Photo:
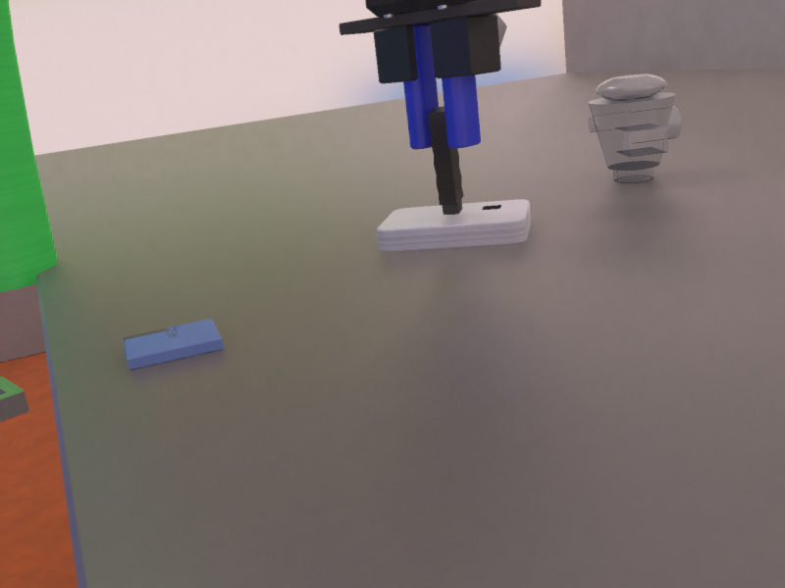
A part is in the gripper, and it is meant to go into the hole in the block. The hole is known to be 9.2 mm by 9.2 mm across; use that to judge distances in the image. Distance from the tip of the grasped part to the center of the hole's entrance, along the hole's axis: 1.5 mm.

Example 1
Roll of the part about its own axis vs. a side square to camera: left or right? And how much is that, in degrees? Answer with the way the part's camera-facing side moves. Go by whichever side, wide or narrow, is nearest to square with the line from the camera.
Unclear from this view: probably between 28° left and 1° right. I'd look again from closer, or from another side.
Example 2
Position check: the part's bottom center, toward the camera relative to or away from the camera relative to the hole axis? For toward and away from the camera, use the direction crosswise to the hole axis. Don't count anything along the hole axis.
toward
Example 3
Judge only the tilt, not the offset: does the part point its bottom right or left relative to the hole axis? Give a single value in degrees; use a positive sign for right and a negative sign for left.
1
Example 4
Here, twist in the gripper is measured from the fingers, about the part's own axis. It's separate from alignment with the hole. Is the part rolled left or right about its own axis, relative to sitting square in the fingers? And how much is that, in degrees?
Unclear from this view: probably between 1° right and 30° right. A closer look or another angle would help.
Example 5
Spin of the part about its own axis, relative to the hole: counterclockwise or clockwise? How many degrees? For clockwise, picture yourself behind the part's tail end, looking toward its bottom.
Can't tell exactly from this view: probably between 31° clockwise and 3° clockwise. A closer look or another angle would help.
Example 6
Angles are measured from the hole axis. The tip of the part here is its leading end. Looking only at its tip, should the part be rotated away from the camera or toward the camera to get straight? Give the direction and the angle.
Toward the camera, 6°
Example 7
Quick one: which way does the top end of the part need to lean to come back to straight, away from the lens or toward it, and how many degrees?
Away from the lens, 6°
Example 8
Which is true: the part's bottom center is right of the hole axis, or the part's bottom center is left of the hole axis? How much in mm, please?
left, 20.6 mm
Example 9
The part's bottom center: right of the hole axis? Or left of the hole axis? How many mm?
left, 20.6 mm
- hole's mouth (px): (491, 207)
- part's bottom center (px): (452, 211)
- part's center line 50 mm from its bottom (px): (441, 117)
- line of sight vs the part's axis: 72°
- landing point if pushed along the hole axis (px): (453, 214)
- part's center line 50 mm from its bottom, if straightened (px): (443, 115)
